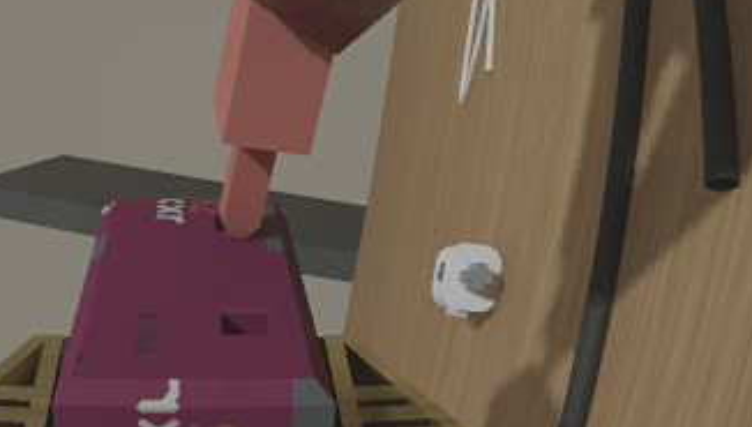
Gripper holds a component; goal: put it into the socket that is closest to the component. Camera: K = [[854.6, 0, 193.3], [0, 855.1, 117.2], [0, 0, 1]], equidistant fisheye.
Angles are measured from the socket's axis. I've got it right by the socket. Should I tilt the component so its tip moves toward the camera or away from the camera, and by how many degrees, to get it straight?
Tip toward the camera, 5°

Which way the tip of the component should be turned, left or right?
It should be turned to the right.

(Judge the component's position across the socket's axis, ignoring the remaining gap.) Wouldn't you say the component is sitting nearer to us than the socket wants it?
Yes

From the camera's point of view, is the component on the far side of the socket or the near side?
The near side

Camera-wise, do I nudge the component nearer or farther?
farther
